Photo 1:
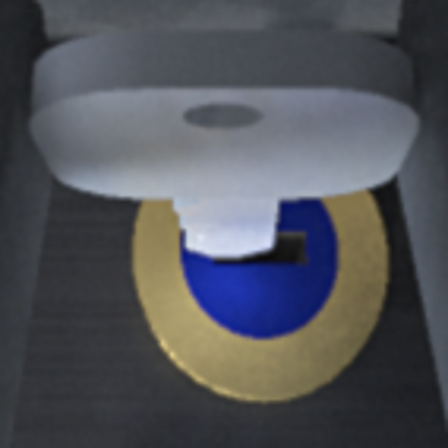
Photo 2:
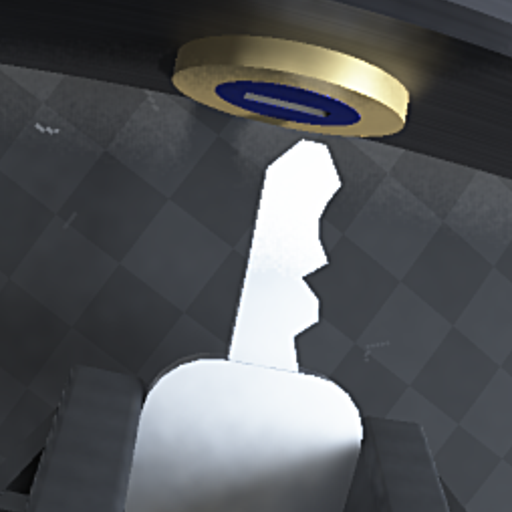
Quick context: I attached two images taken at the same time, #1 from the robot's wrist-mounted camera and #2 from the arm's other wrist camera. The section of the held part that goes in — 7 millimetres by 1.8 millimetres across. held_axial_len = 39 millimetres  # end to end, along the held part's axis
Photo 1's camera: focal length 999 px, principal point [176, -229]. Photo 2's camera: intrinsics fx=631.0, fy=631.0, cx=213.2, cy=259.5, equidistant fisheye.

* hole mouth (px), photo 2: [287, 104]
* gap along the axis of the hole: 3 mm
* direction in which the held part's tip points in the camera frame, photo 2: [0.20, -0.98, -0.03]
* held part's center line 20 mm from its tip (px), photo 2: [265, 369]
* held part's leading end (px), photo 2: [311, 144]
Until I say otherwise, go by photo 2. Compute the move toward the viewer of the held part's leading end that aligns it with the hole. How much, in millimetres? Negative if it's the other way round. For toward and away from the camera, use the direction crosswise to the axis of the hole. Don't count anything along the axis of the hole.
0
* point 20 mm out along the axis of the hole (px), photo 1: [266, 182]
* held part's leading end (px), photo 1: [225, 242]
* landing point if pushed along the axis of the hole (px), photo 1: [225, 250]
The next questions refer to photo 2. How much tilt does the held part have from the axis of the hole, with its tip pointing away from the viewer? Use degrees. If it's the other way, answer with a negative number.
0
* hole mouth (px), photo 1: [259, 248]
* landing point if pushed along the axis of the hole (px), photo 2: [318, 111]
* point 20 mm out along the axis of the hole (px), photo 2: [241, 330]
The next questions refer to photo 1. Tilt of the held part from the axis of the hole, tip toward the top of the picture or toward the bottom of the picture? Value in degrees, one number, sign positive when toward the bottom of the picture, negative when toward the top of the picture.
0
